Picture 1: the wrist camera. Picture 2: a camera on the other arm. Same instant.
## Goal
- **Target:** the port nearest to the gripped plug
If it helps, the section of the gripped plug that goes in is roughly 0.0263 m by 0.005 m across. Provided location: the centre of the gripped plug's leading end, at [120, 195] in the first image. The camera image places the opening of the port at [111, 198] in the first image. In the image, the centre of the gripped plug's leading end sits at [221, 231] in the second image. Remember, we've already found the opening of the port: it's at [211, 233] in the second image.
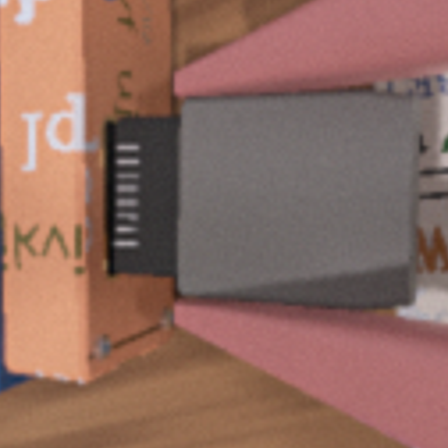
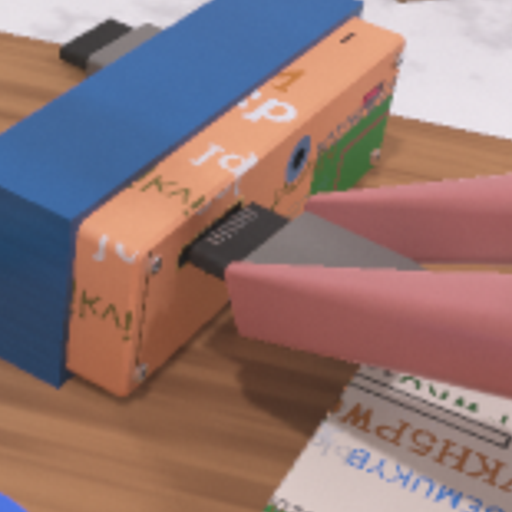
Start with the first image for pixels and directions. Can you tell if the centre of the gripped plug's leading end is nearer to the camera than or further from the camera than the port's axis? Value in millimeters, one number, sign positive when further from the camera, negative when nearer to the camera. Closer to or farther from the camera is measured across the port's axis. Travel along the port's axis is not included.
-1.2
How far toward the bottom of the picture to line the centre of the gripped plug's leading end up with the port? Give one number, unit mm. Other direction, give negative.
0.6
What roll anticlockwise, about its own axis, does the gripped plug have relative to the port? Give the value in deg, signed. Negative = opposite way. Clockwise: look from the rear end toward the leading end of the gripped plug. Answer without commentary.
-3.0
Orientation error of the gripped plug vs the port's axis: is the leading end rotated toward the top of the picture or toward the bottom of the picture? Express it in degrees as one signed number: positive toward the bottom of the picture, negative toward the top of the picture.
-0.7
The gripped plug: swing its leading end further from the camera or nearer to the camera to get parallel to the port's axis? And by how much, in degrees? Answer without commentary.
Further, 0.7°
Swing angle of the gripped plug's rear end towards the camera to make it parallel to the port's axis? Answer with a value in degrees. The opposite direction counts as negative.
0.7
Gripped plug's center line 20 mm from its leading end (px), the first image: [241, 197]
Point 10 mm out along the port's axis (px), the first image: [168, 199]
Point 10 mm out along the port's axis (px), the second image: [250, 251]
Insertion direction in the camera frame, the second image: [-0.83, -0.42, 0.38]
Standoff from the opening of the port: 2.1 mm
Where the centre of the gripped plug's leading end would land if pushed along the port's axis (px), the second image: [213, 227]
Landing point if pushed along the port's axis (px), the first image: [108, 195]
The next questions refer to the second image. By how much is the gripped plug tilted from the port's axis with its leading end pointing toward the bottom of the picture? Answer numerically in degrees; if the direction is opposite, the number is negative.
-1.0
